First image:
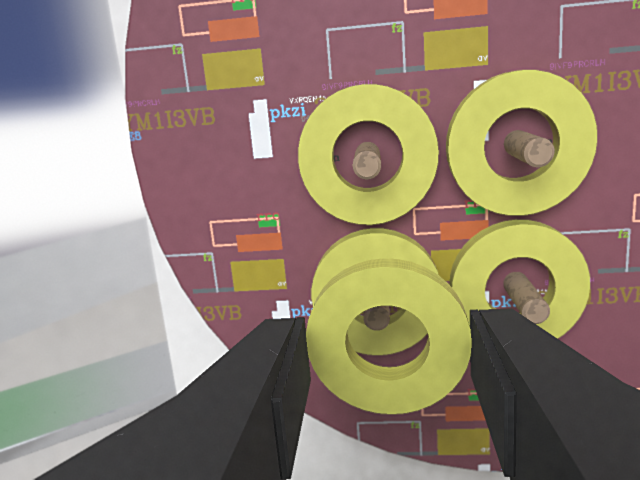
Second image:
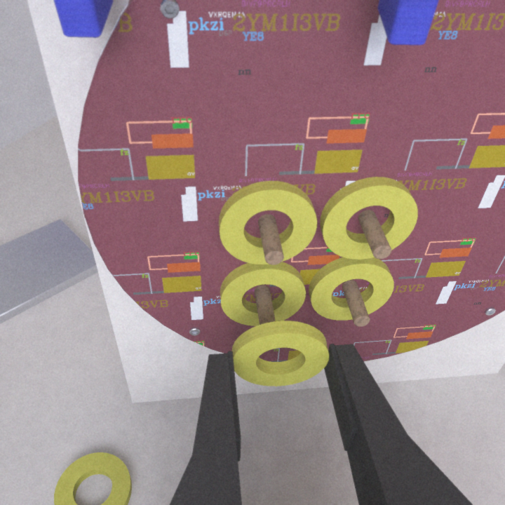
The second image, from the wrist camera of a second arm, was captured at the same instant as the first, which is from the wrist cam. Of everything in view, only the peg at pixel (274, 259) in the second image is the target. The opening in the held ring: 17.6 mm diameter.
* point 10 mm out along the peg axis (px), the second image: (279, 281)
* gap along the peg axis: 10.6 mm
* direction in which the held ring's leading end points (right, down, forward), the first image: [0.13, -0.31, 0.94]
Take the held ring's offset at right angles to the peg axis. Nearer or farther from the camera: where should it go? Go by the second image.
nearer
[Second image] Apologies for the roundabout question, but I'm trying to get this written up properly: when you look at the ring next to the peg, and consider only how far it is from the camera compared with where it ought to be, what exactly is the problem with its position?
It's too far from the camera
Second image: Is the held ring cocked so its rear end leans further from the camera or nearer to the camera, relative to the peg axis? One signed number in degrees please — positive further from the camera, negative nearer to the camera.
1
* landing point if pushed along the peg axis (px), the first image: (386, 312)
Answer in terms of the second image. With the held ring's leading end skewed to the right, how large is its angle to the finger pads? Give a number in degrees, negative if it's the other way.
3
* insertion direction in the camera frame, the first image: [0.09, -0.27, 0.96]
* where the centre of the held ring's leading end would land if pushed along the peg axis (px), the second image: (275, 325)
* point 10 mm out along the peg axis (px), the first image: (366, 172)
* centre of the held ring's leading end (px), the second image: (279, 348)
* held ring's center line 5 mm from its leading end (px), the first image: (387, 343)
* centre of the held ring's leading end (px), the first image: (387, 331)
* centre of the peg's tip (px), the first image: (366, 165)
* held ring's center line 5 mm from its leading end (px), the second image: (280, 360)
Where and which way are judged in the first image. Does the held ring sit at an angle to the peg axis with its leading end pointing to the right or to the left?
right
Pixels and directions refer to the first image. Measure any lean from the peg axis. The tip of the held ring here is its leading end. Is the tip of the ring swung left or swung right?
It's swung right.
